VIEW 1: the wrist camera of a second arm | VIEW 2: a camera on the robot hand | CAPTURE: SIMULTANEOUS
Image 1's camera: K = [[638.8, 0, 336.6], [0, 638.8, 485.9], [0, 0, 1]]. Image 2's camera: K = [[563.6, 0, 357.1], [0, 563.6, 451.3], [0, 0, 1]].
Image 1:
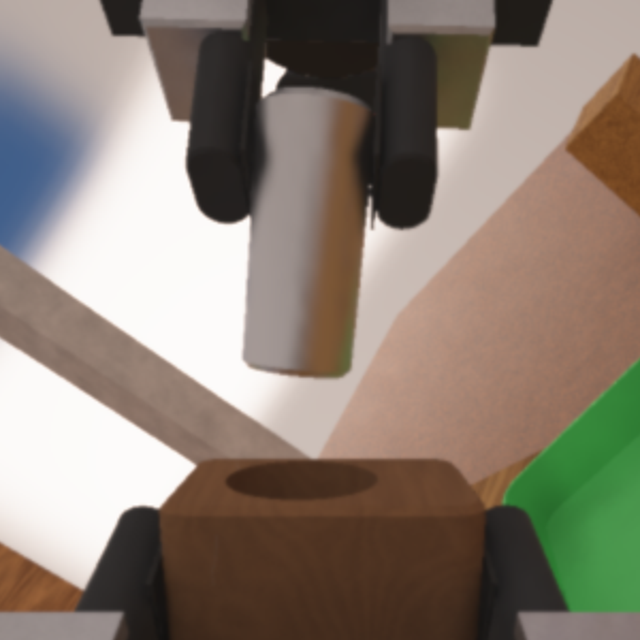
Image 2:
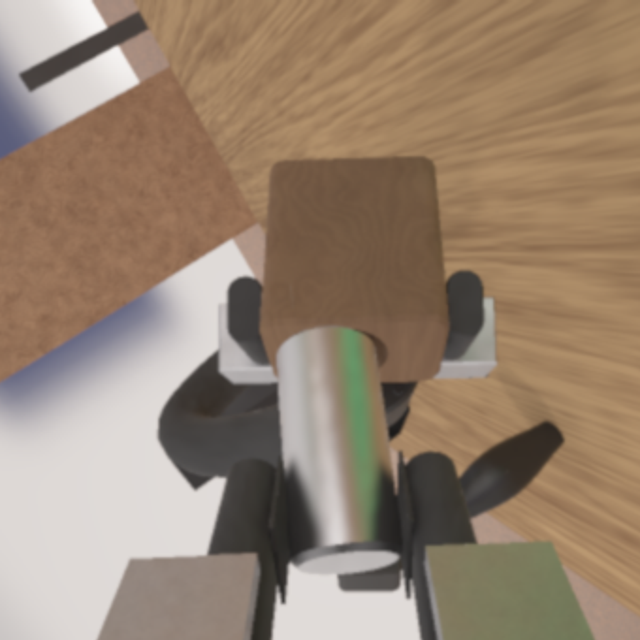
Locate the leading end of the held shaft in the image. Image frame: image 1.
(295, 371)
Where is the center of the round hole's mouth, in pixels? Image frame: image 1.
(301, 478)
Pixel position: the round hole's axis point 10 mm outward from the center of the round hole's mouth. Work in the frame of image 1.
(301, 427)
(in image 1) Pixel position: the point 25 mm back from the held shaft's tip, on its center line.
(305, 259)
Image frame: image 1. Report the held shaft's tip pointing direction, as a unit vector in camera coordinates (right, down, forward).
[-0.10, 0.96, 0.27]
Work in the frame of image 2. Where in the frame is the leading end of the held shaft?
(325, 351)
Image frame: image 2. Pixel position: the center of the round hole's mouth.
(342, 355)
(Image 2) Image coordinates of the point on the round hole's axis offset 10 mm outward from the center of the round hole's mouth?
(342, 382)
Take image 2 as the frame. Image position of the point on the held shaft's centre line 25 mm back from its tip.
(335, 438)
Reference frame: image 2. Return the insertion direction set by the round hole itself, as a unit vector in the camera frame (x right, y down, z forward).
[-0.01, -0.92, 0.38]
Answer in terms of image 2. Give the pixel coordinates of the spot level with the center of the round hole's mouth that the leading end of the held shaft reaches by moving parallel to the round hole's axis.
(326, 295)
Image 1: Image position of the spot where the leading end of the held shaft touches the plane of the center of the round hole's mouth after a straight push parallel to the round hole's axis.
(297, 446)
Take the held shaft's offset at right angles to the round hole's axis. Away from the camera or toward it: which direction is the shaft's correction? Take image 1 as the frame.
Toward the camera.
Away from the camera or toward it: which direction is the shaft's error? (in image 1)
Away from the camera.
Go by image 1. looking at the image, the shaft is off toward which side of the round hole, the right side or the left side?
the left side
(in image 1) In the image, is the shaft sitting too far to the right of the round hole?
No
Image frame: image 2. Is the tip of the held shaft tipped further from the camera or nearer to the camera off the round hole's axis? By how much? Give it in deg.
0 deg
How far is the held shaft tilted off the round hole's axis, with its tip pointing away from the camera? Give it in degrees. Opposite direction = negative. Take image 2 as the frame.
0
